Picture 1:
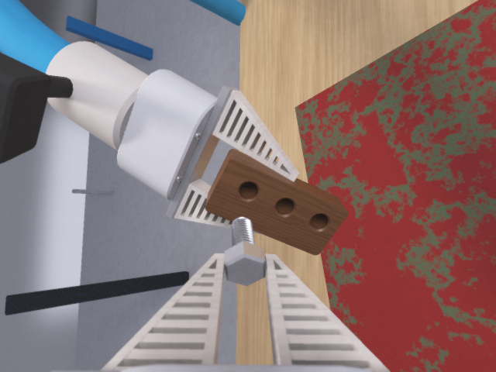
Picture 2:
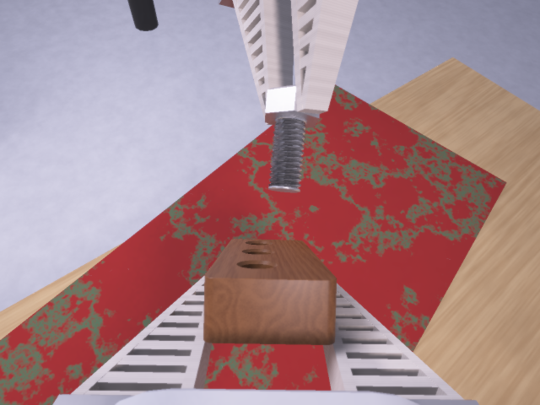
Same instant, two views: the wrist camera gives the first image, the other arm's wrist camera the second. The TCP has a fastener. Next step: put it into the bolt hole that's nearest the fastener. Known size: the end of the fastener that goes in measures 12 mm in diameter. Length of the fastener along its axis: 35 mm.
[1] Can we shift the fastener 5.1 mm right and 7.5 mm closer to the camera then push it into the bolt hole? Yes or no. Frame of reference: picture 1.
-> No. Swing the fastener's back end 6° closer to the camera, pivoting on its leading end. Then make that move, and slide it straight in.
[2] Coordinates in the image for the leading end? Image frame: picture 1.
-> x=241, y=225
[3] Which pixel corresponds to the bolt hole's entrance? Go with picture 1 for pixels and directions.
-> x=248, y=191
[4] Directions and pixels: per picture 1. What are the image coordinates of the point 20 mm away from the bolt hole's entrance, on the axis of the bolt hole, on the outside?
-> x=249, y=207
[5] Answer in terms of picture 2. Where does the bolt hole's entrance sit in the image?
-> x=257, y=264
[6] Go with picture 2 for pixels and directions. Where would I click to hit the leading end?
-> x=284, y=190
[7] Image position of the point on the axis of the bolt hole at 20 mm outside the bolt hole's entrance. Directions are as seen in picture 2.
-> x=258, y=208
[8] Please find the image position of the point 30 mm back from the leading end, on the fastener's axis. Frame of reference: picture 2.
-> x=291, y=108
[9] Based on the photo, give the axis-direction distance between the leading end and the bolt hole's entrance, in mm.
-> 26.7 mm
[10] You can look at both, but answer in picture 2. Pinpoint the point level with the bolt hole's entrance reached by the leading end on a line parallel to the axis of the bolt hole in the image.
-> x=282, y=265
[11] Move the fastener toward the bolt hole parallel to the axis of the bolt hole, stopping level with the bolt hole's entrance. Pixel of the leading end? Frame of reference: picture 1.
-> x=241, y=202
